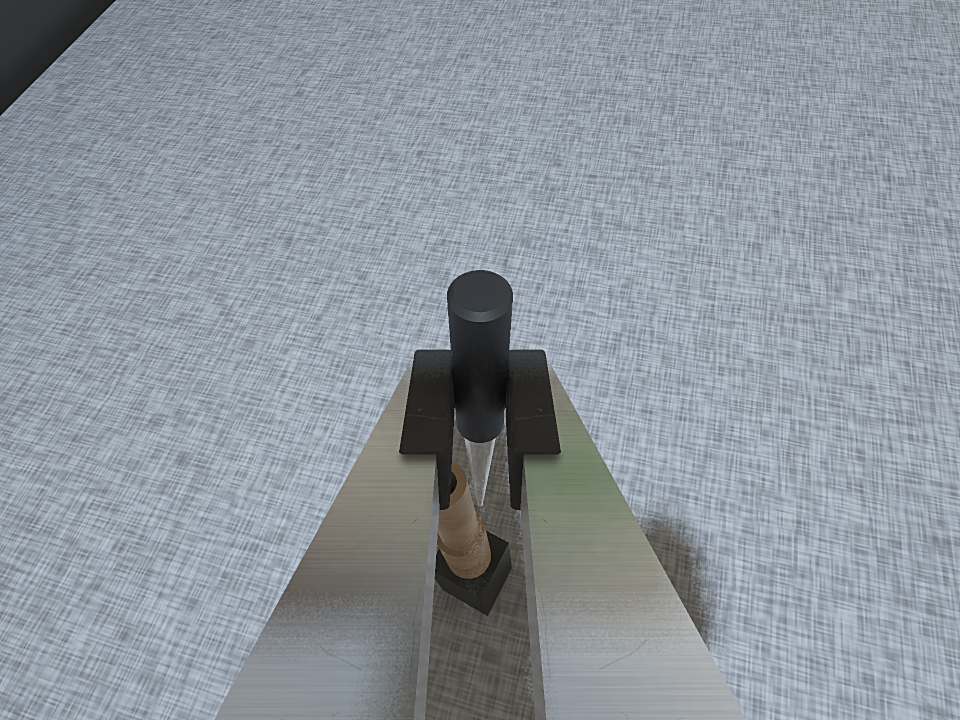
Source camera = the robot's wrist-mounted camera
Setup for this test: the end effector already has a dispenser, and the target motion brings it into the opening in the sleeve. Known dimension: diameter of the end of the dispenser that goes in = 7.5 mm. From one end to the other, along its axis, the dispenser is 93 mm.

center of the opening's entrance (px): x=441, y=482
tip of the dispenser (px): x=480, y=504
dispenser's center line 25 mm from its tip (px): x=480, y=469
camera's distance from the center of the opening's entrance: 17.4 cm
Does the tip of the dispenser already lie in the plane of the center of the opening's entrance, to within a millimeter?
yes
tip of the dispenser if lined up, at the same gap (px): x=441, y=482
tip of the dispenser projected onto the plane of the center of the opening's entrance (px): x=480, y=504
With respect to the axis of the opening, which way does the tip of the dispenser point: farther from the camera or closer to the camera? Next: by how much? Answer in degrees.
0°
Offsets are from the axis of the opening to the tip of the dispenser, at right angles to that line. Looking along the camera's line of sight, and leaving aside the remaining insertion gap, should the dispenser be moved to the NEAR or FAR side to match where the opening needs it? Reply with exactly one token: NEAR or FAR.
FAR
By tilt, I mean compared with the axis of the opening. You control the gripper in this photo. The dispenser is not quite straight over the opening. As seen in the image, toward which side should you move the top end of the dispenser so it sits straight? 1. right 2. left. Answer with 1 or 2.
2
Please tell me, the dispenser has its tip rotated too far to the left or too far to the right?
Too far to the left.
